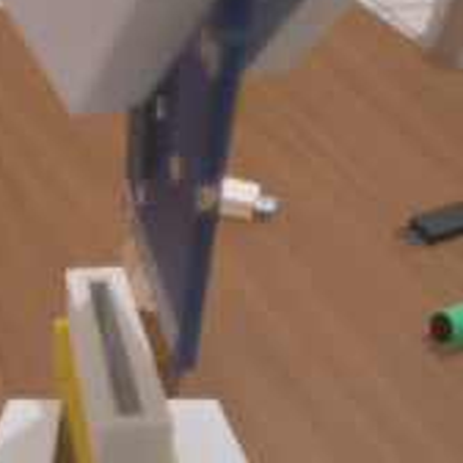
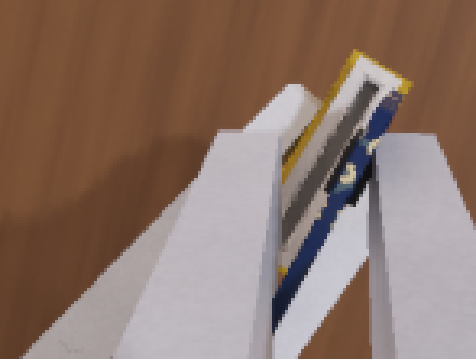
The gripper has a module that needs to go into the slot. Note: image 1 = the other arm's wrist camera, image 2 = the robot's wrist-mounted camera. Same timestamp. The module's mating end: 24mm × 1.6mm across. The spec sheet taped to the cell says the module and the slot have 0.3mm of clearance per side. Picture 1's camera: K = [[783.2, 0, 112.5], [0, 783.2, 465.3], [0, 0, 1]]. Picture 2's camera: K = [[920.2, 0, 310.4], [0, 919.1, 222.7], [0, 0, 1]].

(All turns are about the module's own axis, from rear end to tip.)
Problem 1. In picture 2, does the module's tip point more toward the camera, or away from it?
Away

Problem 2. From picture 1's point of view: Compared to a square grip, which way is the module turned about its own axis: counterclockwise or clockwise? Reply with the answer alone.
Clockwise

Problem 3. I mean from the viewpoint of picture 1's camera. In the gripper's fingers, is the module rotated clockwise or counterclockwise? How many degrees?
27° clockwise
